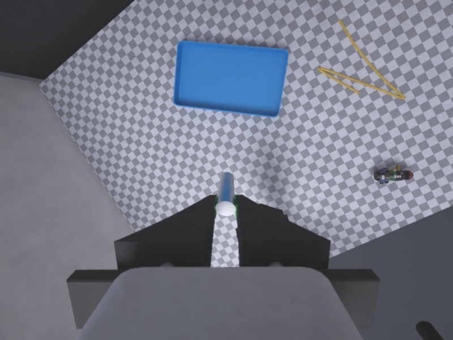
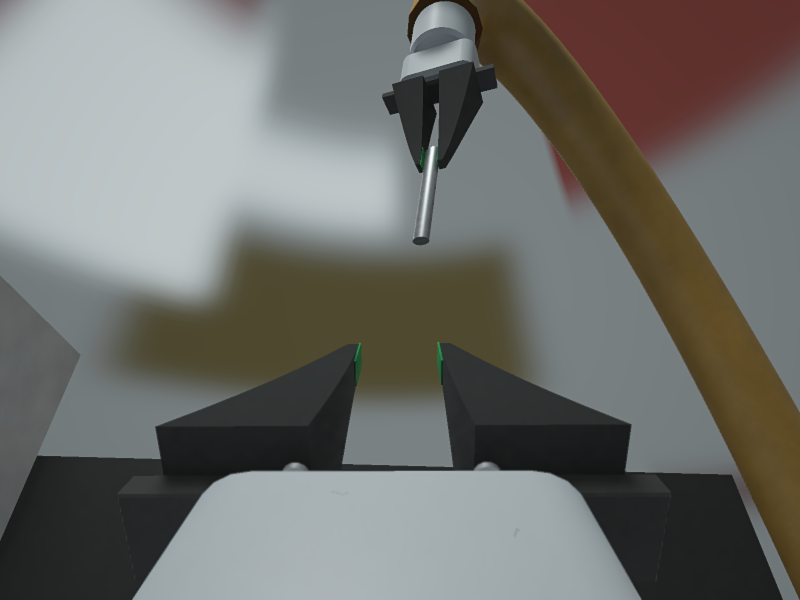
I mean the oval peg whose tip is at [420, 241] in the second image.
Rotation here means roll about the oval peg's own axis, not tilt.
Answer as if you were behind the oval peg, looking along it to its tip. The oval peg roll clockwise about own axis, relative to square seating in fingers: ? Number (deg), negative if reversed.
9.9

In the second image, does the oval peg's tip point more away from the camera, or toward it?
Toward
